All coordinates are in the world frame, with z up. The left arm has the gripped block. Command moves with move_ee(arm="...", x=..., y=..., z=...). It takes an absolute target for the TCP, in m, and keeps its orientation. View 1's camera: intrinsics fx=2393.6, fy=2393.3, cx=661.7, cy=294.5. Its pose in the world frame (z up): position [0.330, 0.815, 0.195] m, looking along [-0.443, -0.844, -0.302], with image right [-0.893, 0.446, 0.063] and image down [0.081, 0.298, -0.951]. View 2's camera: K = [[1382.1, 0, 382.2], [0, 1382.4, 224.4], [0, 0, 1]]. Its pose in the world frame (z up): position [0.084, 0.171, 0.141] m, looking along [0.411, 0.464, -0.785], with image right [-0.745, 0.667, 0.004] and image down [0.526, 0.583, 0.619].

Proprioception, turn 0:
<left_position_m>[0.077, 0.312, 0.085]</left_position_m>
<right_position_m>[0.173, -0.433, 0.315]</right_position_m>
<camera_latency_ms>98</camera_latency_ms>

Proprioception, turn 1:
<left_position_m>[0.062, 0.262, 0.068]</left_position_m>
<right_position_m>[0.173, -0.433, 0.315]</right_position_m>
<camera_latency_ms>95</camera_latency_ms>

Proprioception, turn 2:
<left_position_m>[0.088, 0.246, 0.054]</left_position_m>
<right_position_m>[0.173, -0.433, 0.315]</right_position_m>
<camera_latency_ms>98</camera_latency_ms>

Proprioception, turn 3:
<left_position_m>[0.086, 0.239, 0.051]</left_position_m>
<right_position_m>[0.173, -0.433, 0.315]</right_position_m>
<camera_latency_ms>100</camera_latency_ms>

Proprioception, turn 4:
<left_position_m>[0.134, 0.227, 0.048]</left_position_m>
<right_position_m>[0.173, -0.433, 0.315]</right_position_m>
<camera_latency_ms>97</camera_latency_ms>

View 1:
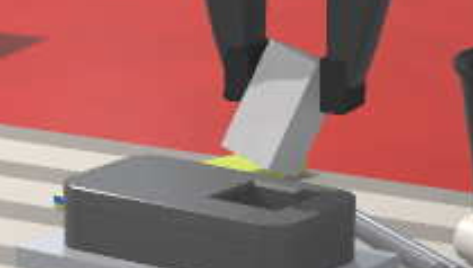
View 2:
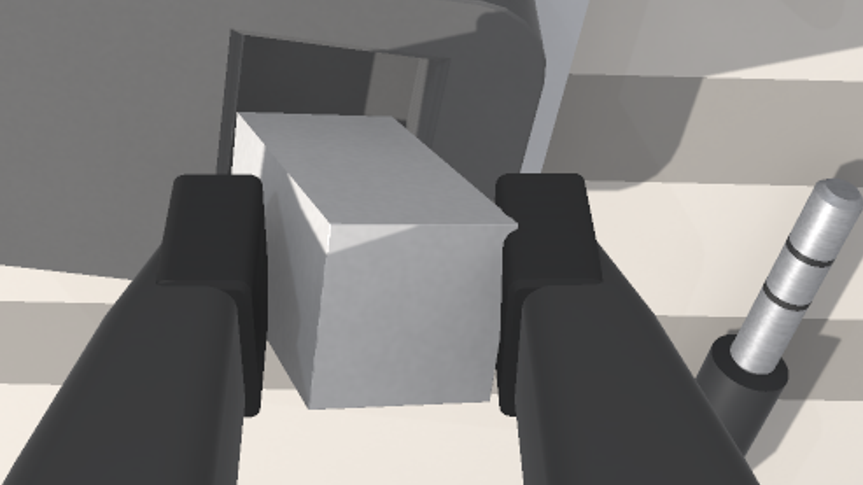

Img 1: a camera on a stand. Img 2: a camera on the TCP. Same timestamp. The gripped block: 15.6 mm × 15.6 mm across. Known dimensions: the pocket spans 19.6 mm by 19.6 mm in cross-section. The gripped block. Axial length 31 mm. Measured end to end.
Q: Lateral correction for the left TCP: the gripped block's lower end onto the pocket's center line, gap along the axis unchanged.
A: move_ee(arm="left", x=0.132, y=0.228, z=0.048)
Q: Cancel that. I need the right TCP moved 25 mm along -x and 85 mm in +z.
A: move_ee(arm="right", x=0.148, y=-0.433, z=0.400)
